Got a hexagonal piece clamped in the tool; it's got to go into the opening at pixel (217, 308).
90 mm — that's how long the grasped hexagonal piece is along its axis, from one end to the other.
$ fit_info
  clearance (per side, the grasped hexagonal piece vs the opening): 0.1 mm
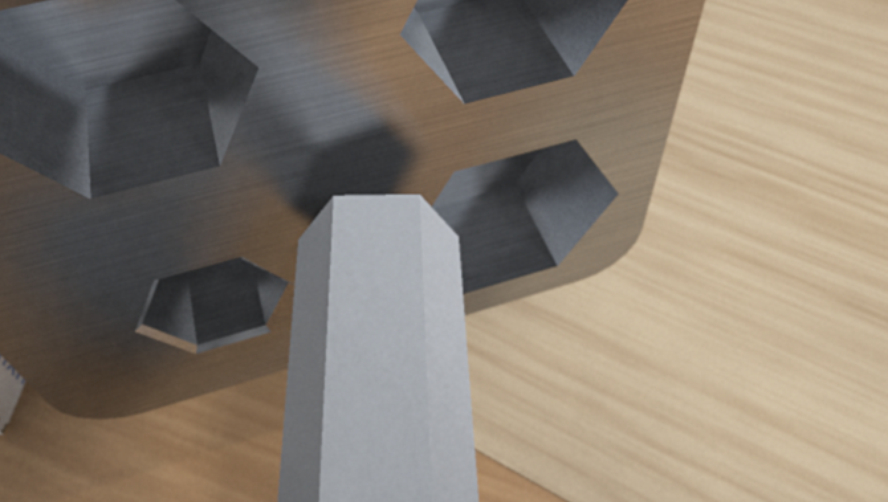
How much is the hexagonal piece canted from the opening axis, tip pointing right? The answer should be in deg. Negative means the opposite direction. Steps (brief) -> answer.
Tip at (378, 238)
30 mm back along its center line: (378, 427)
If it were straight, that would be at (439, 413)
The difference has a component of 61.7 px left
At about 7.75 px/mm, that's 61.7 / 7.75 = 8.0 mm
Its rear end leans asin(8.0 / 30) = 15° that way, so its tip points right
Final answer: 15
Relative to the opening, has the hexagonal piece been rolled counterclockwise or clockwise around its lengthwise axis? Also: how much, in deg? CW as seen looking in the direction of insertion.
Clockwise, 4°
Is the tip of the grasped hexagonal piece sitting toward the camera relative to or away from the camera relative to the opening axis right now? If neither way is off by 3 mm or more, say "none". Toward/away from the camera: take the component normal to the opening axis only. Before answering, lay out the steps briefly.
Tip at (378, 238), opening at (217, 308)
Gap along the axis ≈ 6.4 mm
Pushed straight in, it lands at (368, 207)
Its miss has a component of 59.8 px toward the camera
Scale that way ≈ 3.72 px/mm
Offset = 59.8 / 3.72 = 16.1 mm
Final answer: Toward
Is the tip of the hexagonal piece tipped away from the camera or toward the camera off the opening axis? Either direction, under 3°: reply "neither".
neither
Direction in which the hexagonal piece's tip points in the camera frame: [-0.04, -0.78, 0.62]
